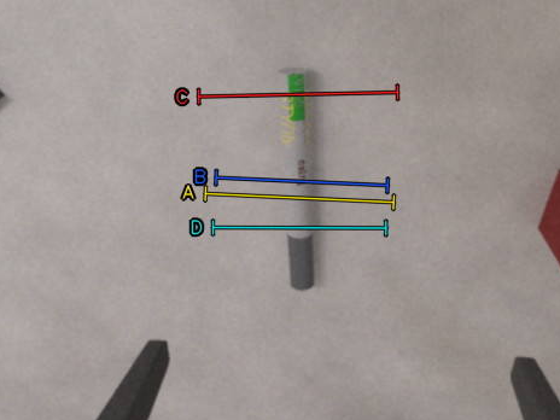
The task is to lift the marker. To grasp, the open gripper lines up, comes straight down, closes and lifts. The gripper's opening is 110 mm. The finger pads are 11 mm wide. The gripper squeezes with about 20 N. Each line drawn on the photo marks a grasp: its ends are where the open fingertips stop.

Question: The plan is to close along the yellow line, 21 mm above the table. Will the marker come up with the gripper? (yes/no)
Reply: no
